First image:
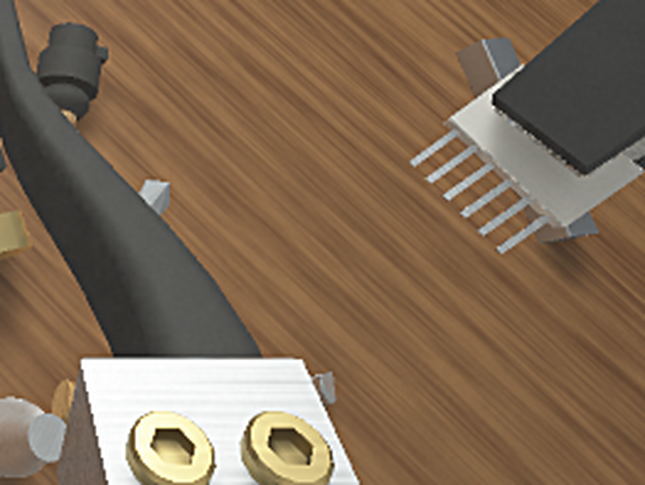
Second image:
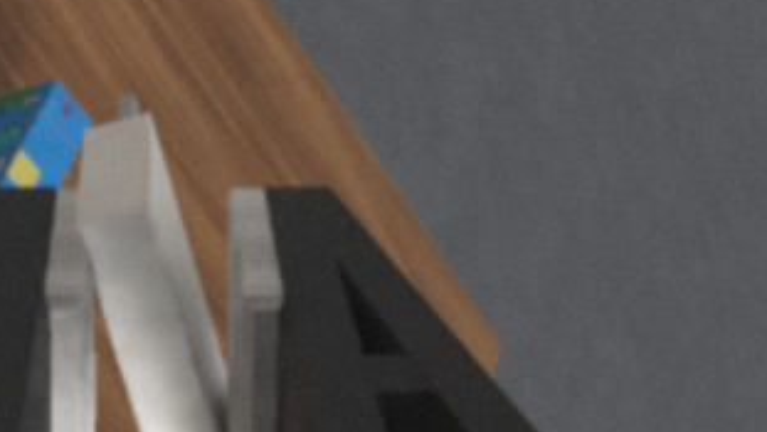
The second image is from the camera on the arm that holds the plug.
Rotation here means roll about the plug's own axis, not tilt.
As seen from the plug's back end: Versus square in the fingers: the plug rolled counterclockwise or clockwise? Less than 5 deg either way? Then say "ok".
counterclockwise
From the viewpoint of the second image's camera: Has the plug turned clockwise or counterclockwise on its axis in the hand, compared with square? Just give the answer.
counterclockwise
